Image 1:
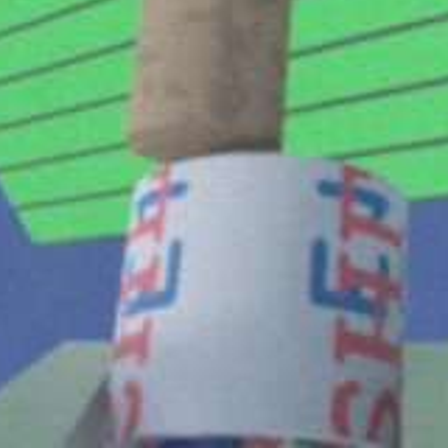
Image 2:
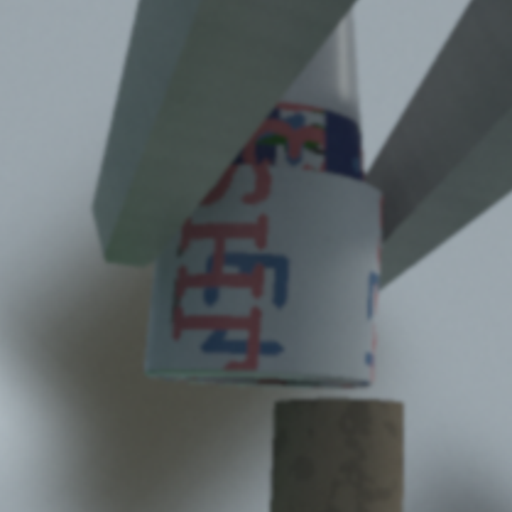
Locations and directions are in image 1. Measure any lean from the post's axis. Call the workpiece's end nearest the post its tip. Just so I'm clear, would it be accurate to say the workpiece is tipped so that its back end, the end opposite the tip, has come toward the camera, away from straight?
Yes

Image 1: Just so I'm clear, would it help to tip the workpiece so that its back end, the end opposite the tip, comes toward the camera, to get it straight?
No

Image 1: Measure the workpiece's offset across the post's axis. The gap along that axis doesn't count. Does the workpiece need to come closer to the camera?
Yes.

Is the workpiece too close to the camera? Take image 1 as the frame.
No.

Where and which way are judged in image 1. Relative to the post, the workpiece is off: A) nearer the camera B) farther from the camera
B

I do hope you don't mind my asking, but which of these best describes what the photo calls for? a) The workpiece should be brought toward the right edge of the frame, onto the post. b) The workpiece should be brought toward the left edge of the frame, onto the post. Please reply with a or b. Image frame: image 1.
b

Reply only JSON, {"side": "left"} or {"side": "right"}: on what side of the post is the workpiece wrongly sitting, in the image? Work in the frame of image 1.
{"side": "right"}

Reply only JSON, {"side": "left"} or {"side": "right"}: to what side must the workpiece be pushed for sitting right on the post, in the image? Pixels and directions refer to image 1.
{"side": "left"}
